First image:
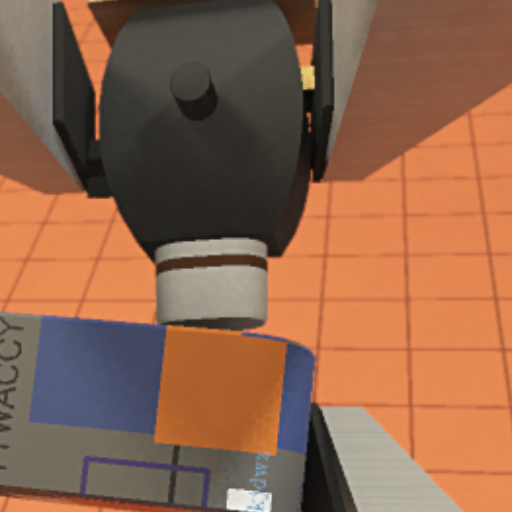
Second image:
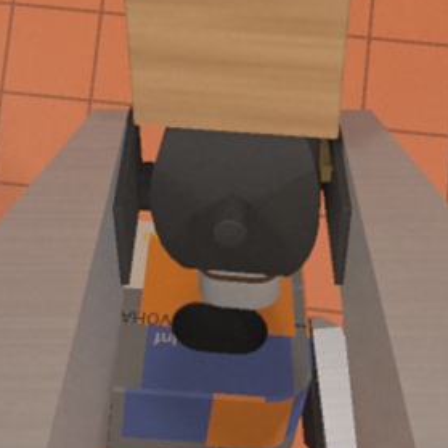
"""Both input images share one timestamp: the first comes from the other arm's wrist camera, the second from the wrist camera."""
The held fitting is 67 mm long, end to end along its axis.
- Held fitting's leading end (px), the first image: [211, 325]
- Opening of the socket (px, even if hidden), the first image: [183, 350]
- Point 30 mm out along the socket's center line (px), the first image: [212, 88]
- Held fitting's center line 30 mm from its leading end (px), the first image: [208, 71]
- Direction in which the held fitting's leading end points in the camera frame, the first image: [0.01, 0.99, -0.10]
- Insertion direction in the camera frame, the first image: [-0.11, 0.99, -0.10]
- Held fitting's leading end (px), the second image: [239, 289]
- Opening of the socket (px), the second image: [219, 327]
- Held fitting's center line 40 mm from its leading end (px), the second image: [241, 67]
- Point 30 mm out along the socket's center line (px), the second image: [245, 172]
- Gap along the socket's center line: 4 mm
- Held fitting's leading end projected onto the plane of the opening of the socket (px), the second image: [236, 307]
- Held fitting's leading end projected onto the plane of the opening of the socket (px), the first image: [208, 360]
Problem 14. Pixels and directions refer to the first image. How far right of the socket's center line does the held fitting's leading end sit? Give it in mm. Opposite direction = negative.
3
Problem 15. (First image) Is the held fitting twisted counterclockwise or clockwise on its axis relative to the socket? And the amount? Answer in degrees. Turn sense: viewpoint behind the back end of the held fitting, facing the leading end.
Clockwise, 6°
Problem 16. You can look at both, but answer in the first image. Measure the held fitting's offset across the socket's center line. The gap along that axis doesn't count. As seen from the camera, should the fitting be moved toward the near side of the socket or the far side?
near
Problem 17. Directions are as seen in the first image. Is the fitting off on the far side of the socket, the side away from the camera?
Yes
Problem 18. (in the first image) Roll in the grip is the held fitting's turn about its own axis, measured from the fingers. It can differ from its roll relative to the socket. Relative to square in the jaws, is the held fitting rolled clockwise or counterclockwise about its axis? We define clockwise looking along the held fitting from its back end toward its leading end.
Clockwise
